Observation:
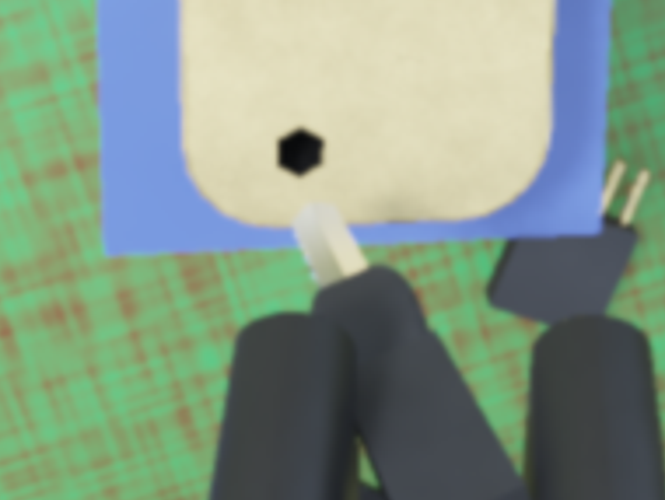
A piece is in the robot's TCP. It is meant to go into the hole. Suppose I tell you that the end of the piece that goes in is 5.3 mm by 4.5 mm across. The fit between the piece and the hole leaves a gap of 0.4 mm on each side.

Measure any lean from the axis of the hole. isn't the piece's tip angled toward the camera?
yes
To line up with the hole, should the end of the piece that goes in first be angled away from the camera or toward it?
away
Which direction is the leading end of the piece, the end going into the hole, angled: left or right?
left
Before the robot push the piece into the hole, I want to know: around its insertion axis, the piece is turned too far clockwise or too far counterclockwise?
Too far counterclockwise
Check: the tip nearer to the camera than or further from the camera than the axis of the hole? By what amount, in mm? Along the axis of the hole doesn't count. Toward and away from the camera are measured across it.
Further, 1 mm
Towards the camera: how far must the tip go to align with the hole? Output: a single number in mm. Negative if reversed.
+1
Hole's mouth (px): (300, 152)
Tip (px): (316, 223)
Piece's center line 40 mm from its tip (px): (439, 471)
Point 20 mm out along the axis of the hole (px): (304, 233)
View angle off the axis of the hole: 22°
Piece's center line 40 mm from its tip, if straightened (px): (333, 464)
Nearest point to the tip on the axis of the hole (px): (303, 211)
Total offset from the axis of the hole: 2 mm
